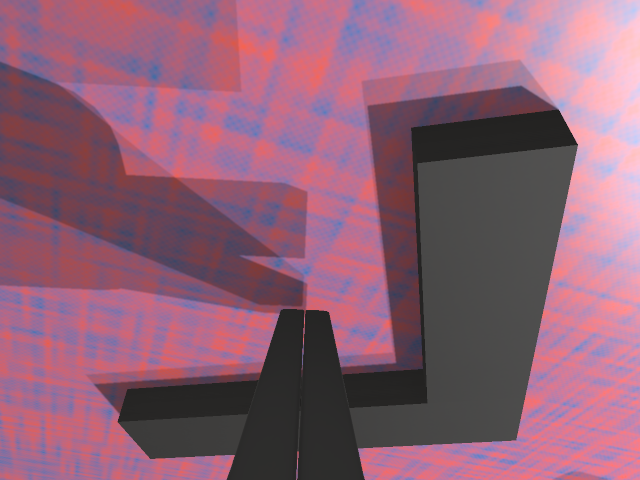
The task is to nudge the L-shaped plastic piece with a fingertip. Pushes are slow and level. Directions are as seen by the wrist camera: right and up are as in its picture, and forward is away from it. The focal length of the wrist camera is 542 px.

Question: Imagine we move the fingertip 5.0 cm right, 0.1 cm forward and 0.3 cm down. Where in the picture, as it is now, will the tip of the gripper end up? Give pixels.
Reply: (505, 332)

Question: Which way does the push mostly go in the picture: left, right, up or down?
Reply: right

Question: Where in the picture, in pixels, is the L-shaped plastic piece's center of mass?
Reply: (374, 371)

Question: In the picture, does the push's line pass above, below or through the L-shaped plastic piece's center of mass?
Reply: Above it

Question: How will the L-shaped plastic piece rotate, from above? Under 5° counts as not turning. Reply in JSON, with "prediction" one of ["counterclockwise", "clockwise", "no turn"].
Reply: {"prediction": "clockwise"}
